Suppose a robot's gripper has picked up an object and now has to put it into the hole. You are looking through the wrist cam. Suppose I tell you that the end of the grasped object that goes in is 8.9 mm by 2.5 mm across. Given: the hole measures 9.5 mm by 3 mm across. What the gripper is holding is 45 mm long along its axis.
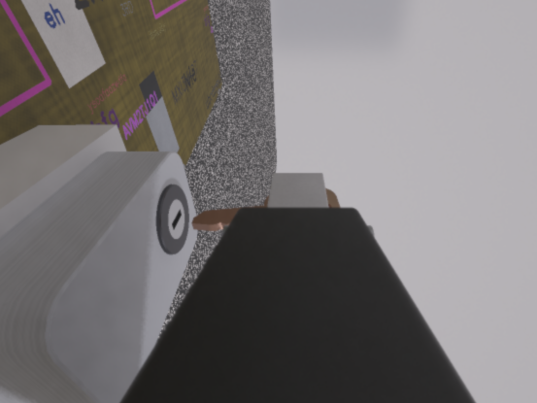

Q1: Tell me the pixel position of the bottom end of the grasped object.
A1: (193, 223)

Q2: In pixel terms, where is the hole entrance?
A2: (176, 219)

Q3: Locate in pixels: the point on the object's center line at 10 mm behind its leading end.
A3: (226, 220)

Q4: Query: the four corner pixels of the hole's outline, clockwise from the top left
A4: (179, 208), (181, 214), (173, 230), (171, 224)

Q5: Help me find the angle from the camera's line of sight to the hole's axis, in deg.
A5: 67.8°

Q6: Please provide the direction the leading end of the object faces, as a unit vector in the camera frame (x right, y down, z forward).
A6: [-1.00, 0.09, -0.03]

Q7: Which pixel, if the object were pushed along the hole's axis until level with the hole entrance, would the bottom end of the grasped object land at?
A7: (147, 224)

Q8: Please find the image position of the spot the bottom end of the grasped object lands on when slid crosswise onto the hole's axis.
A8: (213, 218)

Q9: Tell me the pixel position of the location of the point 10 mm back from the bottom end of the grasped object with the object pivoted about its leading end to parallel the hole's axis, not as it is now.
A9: (226, 223)

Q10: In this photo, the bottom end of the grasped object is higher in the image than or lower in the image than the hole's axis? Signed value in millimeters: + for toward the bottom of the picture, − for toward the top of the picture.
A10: 1.5

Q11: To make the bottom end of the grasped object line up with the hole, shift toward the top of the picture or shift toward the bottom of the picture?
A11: Up

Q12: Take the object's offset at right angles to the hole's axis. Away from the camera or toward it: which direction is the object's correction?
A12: Away from the camera.

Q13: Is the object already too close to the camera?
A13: Yes
